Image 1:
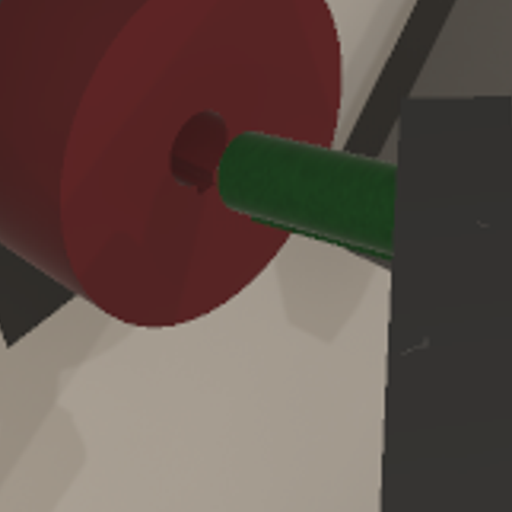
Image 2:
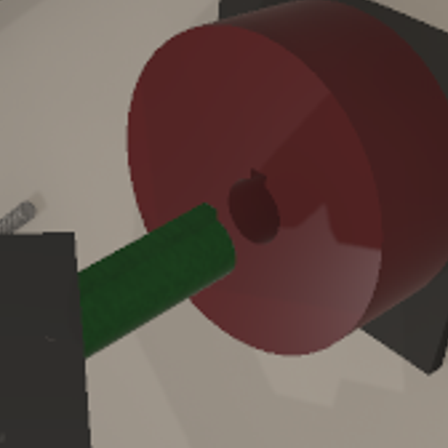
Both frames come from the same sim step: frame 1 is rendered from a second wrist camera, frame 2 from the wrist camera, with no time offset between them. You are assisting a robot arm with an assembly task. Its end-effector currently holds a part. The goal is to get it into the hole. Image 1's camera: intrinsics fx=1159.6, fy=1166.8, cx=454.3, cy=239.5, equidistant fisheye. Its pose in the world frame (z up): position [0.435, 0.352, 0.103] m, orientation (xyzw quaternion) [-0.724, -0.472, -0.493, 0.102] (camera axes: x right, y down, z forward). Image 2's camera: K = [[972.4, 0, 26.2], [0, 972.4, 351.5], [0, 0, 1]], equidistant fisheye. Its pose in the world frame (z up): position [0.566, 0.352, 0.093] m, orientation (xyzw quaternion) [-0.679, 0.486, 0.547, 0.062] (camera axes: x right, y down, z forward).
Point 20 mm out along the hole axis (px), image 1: (345, 218)
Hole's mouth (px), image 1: (199, 148)
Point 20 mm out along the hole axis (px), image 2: (127, 269)
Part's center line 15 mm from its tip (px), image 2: (110, 301)
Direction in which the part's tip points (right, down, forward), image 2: [0.83, -0.48, 0.30]
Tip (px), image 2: (214, 241)
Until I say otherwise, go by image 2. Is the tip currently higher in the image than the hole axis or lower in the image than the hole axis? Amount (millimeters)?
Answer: Lower, 1.2 mm
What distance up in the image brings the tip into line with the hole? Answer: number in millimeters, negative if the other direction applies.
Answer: 1.2
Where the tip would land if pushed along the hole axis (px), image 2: (257, 221)
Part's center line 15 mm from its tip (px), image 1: (361, 200)
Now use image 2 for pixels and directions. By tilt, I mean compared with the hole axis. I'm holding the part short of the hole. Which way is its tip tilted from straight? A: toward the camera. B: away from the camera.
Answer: A
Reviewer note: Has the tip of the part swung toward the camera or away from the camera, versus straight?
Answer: The tip has swung 9° toward the camera.
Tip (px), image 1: (243, 170)
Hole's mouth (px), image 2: (253, 211)
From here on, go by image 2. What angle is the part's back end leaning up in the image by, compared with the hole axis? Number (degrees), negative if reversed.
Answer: -4
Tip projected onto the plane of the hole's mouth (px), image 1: (191, 146)
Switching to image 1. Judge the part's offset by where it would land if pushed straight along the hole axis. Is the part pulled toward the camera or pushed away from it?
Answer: pulled
